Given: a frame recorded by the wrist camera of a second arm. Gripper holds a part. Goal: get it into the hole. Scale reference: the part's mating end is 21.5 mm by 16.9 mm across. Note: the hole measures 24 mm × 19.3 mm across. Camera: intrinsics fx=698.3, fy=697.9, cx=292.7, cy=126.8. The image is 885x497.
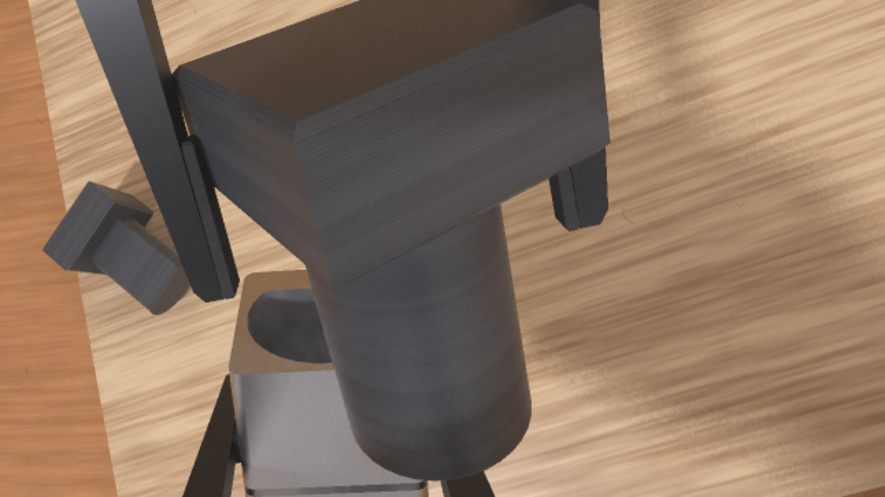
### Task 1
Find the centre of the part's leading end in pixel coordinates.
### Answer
[437, 404]

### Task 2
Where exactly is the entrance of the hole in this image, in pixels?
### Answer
[324, 313]

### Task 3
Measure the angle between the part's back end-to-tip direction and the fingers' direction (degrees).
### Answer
9 deg

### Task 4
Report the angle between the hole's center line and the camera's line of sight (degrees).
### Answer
57 deg

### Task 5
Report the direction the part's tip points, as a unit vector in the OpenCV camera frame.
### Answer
[0.24, 0.90, 0.35]

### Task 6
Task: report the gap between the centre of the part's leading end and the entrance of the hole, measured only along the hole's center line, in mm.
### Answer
2.0 mm

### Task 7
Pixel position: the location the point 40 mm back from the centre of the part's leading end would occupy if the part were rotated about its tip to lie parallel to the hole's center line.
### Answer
[431, 80]

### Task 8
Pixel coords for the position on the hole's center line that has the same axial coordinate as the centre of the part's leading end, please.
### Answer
[323, 302]

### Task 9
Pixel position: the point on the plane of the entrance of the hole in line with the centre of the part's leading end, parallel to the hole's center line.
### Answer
[437, 417]

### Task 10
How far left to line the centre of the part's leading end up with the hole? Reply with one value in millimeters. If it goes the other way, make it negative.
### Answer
14.4

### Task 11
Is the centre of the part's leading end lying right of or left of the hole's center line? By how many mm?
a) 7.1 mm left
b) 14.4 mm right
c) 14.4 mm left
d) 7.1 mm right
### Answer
b

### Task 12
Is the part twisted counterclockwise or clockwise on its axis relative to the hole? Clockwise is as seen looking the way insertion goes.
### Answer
counterclockwise

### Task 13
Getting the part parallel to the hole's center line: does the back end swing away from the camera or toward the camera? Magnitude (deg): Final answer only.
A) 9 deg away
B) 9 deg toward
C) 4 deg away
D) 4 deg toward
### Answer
C

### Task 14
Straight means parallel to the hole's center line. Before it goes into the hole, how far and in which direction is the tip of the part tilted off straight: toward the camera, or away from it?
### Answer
4° away from the camera

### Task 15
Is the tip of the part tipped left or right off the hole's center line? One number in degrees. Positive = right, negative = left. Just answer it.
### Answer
9

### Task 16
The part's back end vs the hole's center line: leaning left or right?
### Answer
left

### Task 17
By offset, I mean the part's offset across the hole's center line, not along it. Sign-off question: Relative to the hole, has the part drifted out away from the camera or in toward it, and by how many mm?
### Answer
In toward the camera, 22.6 mm

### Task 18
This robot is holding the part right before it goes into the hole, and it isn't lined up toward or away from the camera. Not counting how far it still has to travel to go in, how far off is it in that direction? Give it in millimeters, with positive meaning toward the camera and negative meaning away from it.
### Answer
+22.6 mm
